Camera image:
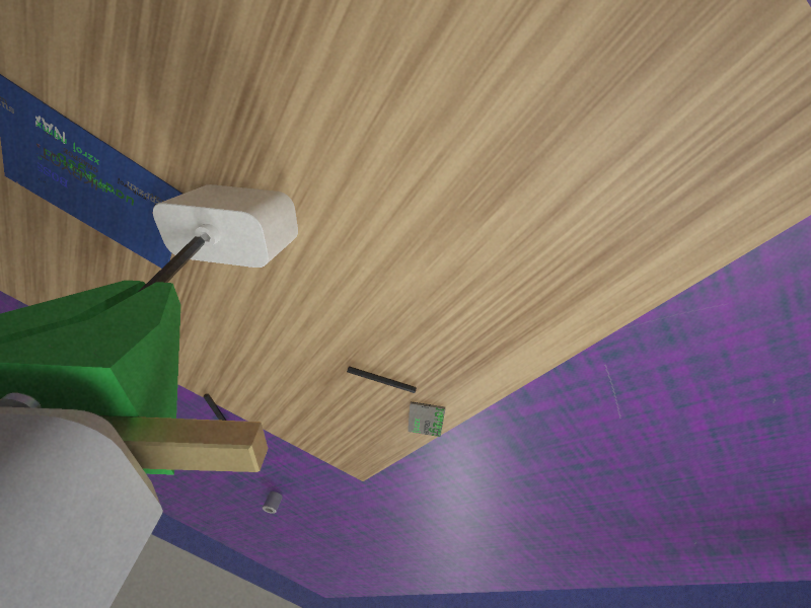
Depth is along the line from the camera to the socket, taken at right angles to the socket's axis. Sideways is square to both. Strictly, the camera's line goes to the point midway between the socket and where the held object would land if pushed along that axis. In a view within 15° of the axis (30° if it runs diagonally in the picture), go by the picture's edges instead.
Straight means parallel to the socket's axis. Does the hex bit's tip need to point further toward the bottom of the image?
Yes
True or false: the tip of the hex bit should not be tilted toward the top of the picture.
True
